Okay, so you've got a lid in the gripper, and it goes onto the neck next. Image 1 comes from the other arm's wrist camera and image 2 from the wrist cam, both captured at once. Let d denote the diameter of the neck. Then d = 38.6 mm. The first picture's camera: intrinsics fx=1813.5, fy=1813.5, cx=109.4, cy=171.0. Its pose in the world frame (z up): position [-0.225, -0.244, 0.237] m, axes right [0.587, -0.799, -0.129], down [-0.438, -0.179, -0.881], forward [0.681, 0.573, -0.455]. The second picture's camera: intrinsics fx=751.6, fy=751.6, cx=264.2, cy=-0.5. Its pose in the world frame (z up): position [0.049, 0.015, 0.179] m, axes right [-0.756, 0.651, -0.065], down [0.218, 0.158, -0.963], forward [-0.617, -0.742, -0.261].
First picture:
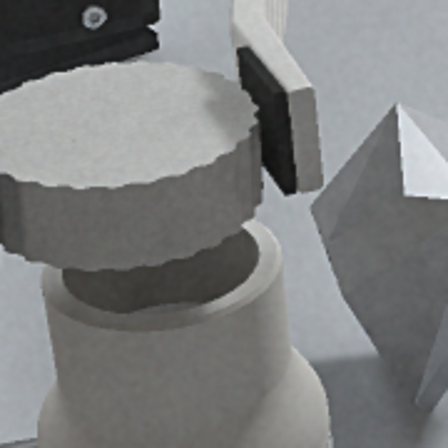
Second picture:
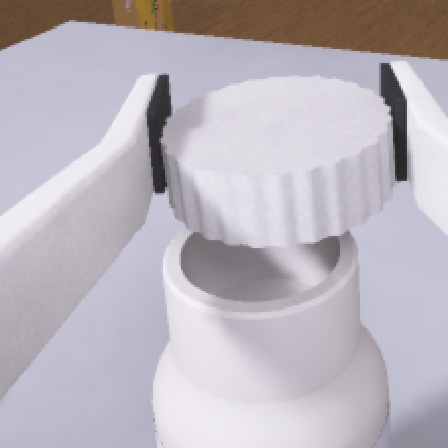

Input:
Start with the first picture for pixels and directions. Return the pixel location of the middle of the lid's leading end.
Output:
(121,199)
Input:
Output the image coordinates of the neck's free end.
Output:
(160,261)
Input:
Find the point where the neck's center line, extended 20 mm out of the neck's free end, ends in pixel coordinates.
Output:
(145,149)
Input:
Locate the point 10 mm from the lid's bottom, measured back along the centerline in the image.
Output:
(115,140)
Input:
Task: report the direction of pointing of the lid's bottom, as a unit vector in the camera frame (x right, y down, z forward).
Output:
[0.09, 0.89, 0.45]
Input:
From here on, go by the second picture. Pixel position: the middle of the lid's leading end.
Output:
(281,182)
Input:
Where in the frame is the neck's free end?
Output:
(260,250)
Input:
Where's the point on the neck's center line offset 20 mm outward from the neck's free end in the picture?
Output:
(253,158)
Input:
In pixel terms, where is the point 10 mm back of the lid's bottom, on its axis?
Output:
(276,135)
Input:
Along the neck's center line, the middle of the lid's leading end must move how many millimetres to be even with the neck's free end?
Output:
13.5 mm
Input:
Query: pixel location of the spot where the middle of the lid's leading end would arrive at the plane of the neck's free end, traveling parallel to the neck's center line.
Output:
(285,243)
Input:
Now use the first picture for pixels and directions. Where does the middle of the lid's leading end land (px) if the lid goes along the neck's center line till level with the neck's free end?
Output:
(131,274)
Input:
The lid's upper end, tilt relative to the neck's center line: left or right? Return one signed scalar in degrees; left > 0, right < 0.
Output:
-2
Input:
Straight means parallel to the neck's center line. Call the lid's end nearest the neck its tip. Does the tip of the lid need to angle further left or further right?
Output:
Further right
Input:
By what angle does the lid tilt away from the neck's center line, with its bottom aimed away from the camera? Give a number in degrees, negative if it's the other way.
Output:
0
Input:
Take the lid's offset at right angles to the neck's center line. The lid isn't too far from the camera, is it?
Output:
No, it isn't.
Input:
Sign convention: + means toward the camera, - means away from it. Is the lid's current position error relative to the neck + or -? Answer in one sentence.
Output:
The error is +.
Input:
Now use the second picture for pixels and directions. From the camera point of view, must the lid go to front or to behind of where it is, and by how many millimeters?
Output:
To front, 1.7 mm
